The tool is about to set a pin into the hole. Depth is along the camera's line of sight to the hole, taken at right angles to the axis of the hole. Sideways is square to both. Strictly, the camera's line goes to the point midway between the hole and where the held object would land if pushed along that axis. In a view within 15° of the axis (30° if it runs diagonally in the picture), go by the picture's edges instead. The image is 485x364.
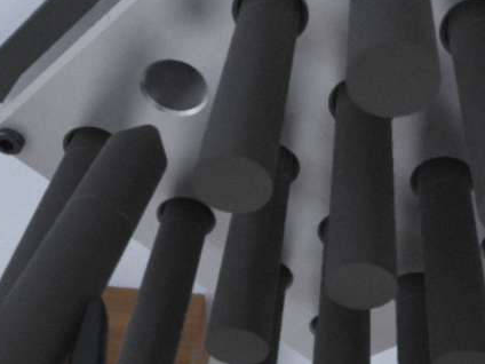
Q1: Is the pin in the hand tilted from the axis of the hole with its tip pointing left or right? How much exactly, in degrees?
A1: Right, 6.1 degrees
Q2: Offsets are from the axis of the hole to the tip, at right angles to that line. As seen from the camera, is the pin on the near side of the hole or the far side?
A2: near
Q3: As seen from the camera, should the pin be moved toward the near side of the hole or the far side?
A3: far
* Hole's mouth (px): [174, 88]
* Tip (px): [150, 132]
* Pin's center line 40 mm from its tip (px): [45, 313]
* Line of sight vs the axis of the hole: 39.2 degrees
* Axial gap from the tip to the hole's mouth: 19.1 mm
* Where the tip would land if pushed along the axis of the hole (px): [173, 71]
